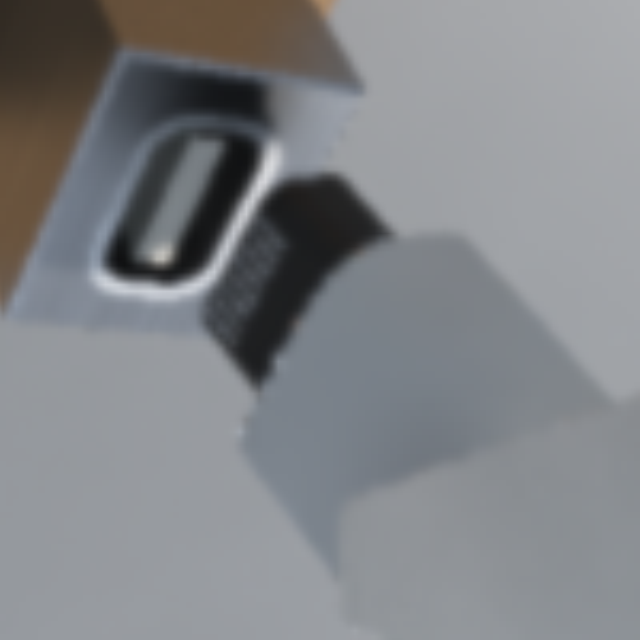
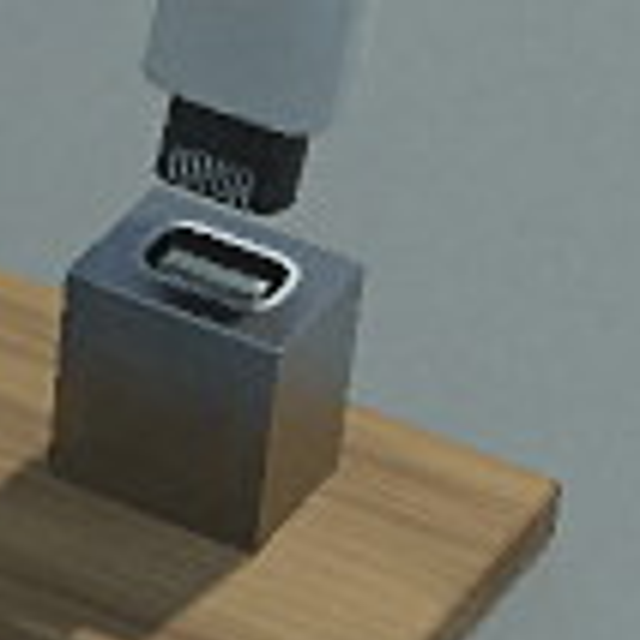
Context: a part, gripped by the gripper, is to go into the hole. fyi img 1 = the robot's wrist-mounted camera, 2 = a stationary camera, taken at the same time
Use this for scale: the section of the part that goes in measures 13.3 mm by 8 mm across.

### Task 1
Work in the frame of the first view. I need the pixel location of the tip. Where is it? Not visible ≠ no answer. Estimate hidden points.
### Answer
(271, 250)

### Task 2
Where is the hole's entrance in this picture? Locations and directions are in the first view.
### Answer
(182, 209)

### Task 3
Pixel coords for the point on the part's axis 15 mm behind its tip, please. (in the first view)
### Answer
(404, 410)

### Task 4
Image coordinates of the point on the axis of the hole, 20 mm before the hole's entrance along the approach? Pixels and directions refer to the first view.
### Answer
(277, 423)

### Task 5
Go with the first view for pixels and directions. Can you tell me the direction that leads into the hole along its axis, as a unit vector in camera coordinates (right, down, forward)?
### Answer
[-0.32, -0.76, 0.56]

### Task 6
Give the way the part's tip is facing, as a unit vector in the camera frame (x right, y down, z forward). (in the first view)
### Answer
[-0.55, -0.73, 0.40]

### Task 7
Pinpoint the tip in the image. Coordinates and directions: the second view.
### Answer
(223, 189)

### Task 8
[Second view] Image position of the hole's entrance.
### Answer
(216, 265)

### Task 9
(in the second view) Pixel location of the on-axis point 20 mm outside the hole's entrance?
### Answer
(236, 85)

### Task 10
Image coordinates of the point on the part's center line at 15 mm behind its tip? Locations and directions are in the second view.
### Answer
(258, 38)

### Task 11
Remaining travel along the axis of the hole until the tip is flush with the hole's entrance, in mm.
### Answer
6 mm

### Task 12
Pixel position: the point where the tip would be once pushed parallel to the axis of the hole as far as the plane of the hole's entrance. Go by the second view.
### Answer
(218, 239)

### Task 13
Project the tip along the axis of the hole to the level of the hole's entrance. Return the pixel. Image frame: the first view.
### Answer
(244, 194)

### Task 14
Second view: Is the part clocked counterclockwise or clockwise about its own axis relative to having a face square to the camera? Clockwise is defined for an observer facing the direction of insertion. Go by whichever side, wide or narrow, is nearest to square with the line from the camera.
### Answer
Clockwise

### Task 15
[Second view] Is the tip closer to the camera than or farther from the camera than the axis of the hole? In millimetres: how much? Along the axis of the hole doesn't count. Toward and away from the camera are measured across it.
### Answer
Farther, 4 mm

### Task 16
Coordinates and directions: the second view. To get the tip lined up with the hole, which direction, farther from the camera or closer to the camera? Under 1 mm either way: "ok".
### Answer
Closer

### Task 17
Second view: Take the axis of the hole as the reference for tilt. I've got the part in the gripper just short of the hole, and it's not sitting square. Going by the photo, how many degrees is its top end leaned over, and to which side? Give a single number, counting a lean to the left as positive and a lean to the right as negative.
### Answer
-6.3°

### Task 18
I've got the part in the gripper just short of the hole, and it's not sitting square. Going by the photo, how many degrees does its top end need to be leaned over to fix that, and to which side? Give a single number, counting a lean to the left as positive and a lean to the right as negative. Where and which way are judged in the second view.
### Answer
6.3°

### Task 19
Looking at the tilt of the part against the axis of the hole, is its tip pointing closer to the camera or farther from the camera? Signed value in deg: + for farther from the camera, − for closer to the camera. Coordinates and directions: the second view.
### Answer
-15.0

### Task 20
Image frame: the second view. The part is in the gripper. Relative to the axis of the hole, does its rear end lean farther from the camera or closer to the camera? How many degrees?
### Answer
Farther, 15.0 degrees

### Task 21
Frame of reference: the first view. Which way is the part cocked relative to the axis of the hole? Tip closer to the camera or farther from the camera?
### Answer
Closer

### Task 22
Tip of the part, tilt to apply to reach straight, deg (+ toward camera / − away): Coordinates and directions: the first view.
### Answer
-10.7°
